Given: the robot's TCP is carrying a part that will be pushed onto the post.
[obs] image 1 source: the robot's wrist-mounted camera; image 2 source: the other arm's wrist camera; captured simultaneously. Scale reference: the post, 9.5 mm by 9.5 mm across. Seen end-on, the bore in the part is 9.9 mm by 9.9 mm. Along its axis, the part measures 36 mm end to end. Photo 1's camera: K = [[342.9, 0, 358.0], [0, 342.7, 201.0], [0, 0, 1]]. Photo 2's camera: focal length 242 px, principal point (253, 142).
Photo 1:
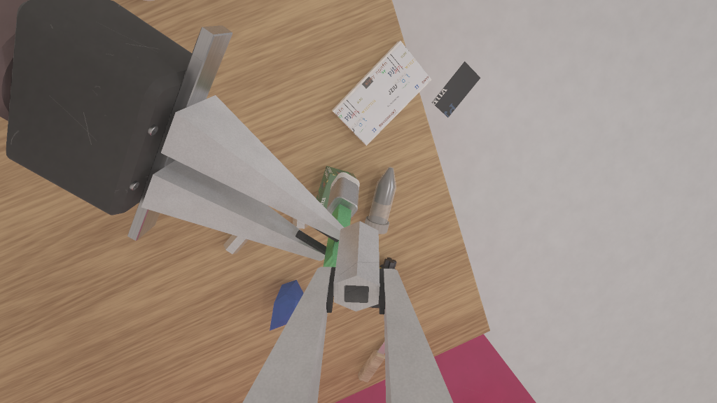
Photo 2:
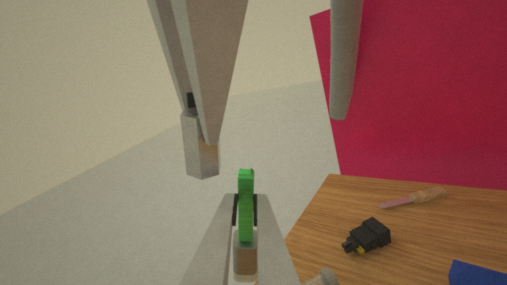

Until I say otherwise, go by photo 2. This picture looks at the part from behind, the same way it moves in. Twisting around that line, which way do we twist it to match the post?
Clockwise.

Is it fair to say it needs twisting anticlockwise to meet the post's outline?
No

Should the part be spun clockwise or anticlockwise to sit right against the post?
clockwise

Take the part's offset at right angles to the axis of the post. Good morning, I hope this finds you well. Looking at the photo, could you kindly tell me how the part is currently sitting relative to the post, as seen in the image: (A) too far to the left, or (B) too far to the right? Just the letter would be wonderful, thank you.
A
